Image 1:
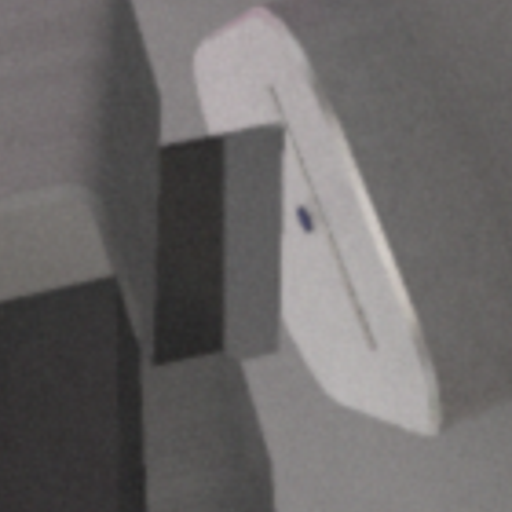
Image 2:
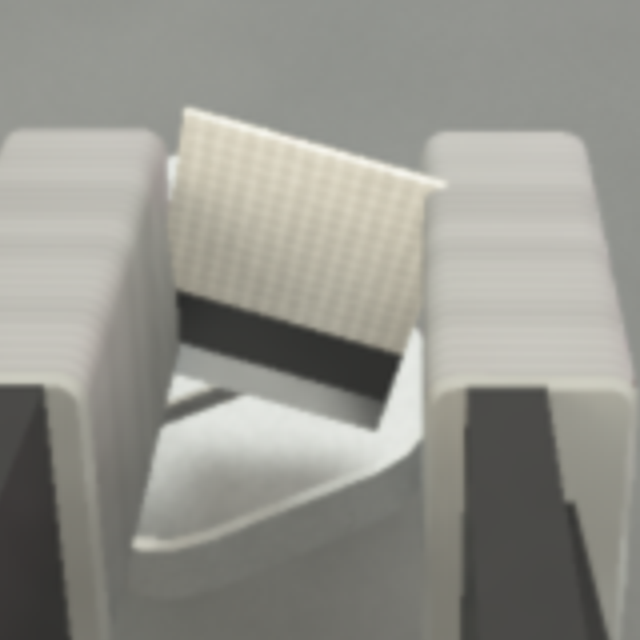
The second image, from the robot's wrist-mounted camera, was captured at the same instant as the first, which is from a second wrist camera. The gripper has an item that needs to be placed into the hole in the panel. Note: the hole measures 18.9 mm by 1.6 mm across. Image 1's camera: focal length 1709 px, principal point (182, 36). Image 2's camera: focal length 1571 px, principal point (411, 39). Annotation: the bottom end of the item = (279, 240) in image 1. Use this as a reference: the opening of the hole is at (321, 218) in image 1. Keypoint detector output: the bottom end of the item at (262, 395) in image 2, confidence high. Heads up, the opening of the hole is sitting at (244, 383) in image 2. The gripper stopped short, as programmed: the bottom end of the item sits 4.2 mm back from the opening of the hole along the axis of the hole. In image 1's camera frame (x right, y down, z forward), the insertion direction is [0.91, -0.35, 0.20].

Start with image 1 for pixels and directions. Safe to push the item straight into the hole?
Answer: Not yet. Tilt the item's tail end 9.4 degrees toward the bottom of the picture and 6.8 degrees to the far side, pivoting on its tip. Twist it 36.2 degrees counterclockwise, as seen from its tail end. Shift the item 4.4 mm to the far side. Then guide it straight in.

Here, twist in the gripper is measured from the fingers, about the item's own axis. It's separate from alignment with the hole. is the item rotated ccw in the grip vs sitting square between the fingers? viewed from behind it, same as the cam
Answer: no

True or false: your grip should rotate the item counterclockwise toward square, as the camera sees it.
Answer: True

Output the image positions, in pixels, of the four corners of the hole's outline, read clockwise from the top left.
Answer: (267, 90), (272, 88), (375, 348), (369, 346)

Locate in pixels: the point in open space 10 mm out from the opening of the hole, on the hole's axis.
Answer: (188, 273)

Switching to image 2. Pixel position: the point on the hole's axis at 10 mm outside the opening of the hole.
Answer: (235, 304)

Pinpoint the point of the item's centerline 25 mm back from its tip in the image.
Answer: (316, 178)

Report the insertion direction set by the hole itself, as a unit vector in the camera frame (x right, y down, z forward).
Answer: [-0.01, 0.74, 0.68]

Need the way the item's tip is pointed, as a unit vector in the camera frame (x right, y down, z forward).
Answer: [-0.20, 0.71, 0.67]

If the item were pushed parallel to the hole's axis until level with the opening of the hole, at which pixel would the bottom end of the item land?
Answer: (265, 427)

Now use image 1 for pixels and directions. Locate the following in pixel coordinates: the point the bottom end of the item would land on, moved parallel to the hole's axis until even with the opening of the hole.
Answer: (337, 216)

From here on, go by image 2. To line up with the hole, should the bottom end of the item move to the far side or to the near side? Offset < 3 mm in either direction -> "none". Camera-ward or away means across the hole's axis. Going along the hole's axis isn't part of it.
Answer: far side

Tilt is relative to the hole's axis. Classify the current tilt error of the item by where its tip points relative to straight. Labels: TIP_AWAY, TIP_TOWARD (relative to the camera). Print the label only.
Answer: TIP_AWAY

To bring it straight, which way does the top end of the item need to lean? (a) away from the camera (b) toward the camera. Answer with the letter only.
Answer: a
